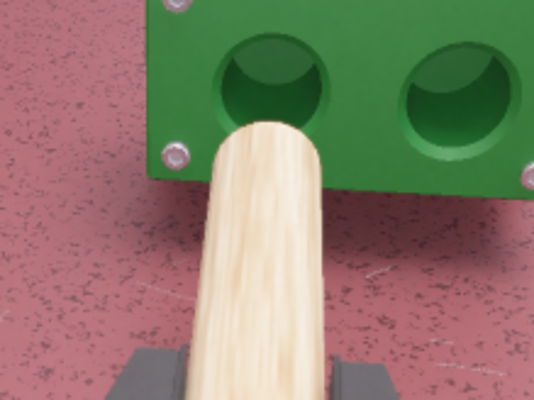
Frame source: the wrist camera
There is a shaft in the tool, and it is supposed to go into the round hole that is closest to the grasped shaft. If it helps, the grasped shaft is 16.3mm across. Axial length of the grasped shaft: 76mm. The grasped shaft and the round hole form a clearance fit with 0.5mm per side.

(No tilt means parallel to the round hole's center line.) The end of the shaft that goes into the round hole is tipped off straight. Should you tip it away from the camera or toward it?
away
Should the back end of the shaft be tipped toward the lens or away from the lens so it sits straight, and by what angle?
Toward the lens, 2°
